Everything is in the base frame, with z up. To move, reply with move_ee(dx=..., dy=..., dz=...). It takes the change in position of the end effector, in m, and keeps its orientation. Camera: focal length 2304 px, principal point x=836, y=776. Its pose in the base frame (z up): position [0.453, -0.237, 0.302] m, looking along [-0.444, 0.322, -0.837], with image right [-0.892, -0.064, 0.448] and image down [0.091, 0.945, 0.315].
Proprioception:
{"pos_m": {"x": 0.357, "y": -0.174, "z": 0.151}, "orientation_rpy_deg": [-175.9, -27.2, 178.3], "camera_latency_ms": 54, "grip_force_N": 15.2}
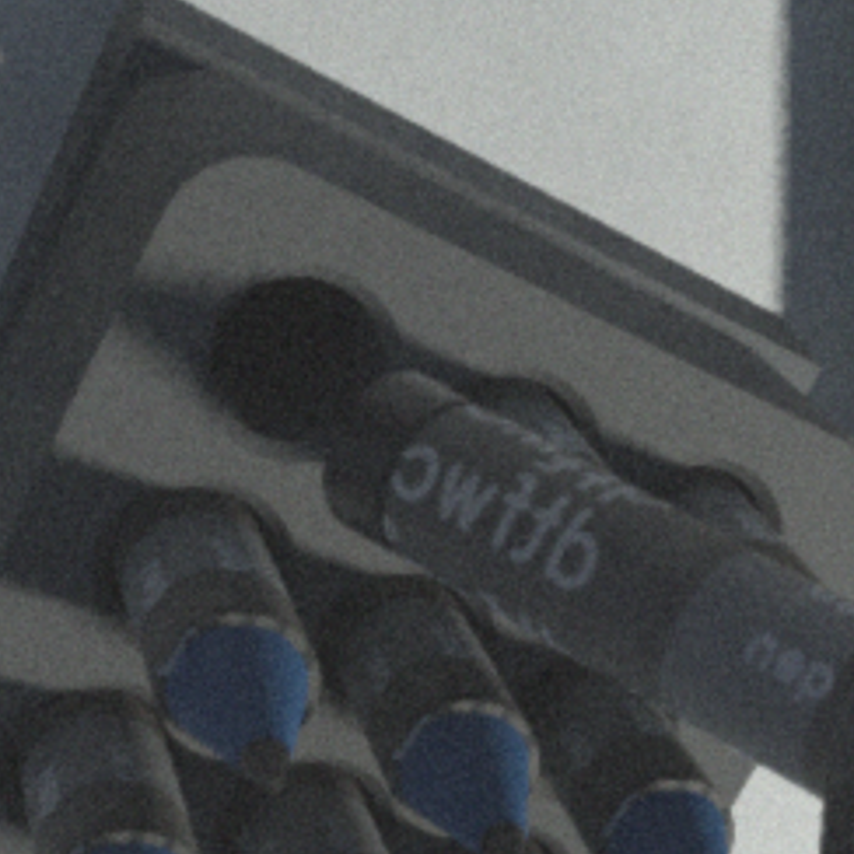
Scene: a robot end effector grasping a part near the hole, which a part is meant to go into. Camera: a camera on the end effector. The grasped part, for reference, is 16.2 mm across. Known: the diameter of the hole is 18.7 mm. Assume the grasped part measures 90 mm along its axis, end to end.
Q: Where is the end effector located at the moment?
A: {"x": 0.357, "y": -0.174, "z": 0.151}

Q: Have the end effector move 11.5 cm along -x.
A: move_ee(dx=-0.115, dy=0.000, dz=0.000)

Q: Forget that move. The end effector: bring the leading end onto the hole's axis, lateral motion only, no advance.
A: move_ee(dx=0.001, dy=0.003, dz=-0.001)
